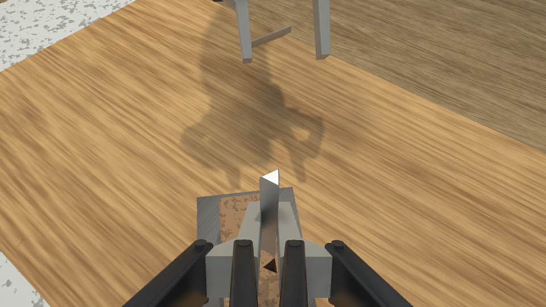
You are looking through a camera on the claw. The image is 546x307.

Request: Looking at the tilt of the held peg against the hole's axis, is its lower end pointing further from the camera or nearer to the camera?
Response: nearer
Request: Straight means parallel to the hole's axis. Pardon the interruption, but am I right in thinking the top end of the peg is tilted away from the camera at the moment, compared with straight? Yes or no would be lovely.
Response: Yes
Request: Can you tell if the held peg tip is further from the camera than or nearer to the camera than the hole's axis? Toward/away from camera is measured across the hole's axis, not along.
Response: further
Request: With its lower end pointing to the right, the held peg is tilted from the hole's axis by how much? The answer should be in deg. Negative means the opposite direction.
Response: 1
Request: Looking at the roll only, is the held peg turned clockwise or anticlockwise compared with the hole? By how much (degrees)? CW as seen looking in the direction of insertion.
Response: 8° clockwise
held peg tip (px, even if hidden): [270, 249]
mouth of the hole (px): [271, 266]
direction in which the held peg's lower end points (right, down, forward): [-0.02, 0.62, 0.79]
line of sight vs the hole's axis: 16°
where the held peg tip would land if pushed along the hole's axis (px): [269, 264]
